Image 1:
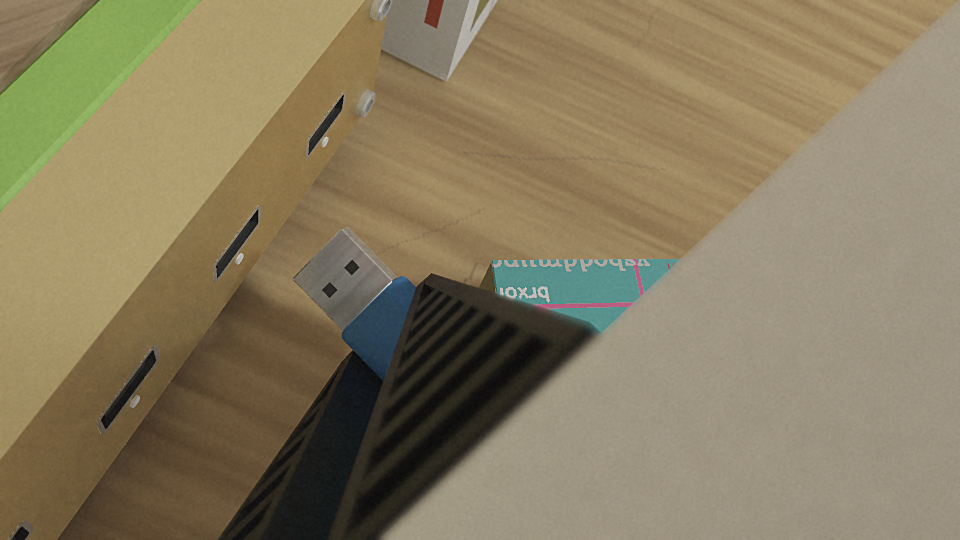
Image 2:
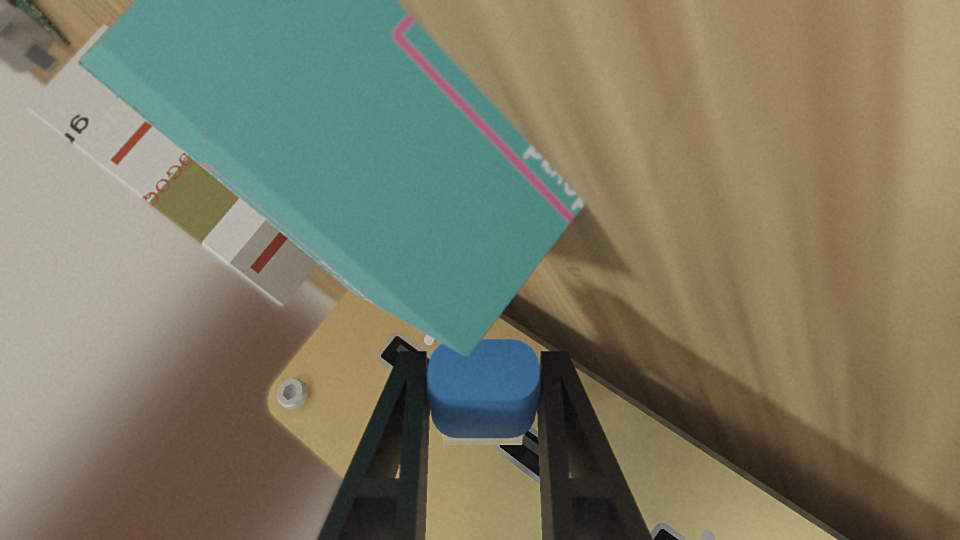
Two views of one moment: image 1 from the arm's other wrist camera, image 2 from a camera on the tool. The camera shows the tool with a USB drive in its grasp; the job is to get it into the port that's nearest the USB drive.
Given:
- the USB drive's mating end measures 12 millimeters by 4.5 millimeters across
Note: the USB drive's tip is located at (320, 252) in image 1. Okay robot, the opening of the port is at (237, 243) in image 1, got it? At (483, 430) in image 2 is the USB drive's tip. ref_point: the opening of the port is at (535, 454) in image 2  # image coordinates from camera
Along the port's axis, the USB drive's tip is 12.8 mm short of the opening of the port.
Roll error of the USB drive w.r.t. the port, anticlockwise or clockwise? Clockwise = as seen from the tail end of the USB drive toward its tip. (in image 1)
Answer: Anticlockwise
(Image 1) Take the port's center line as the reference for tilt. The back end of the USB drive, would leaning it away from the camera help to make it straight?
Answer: No
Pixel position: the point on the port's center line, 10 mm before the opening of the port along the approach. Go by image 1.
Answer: (291, 271)
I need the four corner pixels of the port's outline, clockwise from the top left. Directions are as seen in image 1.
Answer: (258, 208), (258, 223), (217, 278), (215, 264)
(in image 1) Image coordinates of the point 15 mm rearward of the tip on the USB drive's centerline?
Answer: (384, 317)
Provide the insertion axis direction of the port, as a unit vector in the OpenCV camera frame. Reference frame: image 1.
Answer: [-0.89, -0.46, 0.02]
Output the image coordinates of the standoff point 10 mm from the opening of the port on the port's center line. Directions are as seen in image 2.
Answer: (519, 438)
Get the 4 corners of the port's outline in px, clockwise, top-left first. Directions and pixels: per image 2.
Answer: (516, 421), (574, 464), (556, 489), (498, 445)
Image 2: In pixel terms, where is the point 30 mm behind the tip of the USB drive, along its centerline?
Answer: (483, 369)
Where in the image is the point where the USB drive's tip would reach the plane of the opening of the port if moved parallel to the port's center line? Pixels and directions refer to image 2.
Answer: (506, 451)
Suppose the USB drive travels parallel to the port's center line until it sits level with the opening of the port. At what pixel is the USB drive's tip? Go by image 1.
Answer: (252, 216)
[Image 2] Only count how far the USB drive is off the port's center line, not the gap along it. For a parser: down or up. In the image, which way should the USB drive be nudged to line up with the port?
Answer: down
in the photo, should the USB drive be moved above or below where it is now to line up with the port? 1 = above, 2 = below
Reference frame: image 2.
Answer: 2
